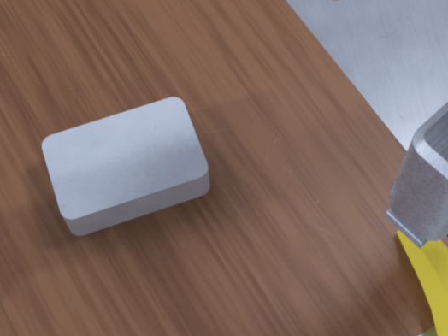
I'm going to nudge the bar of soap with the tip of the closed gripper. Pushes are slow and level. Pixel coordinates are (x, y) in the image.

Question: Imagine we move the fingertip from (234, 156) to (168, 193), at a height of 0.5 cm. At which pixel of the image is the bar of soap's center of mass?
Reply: (127, 165)

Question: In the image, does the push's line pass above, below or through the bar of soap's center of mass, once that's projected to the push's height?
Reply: Below it

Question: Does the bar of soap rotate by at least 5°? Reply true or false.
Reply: true
